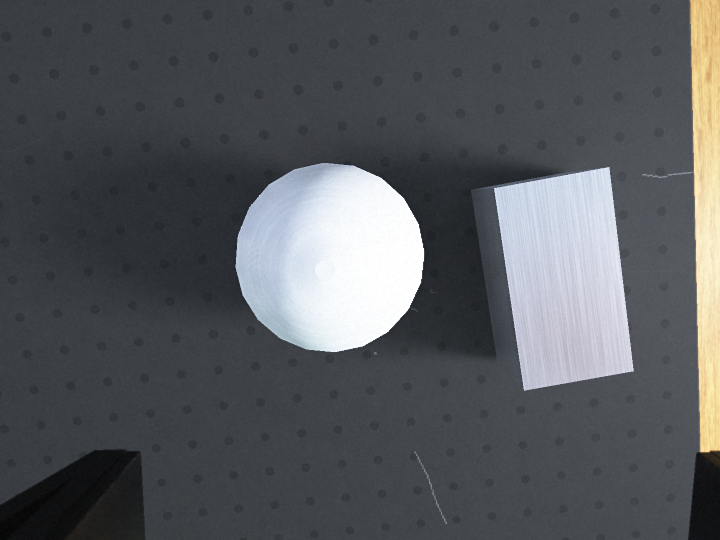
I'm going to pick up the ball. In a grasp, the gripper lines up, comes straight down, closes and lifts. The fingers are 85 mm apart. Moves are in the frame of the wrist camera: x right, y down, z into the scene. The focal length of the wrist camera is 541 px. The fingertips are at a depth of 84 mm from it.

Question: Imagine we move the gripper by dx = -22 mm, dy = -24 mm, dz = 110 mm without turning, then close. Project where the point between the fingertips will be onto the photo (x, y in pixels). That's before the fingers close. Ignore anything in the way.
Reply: [325, 301]

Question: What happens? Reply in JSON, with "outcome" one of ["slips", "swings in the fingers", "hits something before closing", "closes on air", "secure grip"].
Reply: {"outcome": "slips"}

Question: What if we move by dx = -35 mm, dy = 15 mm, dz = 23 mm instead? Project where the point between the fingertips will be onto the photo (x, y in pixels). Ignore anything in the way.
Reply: [231, 522]

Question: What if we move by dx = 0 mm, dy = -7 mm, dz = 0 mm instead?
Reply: [418, 450]

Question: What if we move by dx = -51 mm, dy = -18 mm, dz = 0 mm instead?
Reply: [93, 377]

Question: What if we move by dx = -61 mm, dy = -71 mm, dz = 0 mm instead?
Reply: [29, 38]

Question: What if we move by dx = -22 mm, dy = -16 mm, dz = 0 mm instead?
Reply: [279, 392]

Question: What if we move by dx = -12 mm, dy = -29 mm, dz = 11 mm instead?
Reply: [343, 308]

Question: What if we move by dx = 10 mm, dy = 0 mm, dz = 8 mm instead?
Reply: [471, 476]

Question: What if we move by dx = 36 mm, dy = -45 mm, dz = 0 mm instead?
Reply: [649, 209]
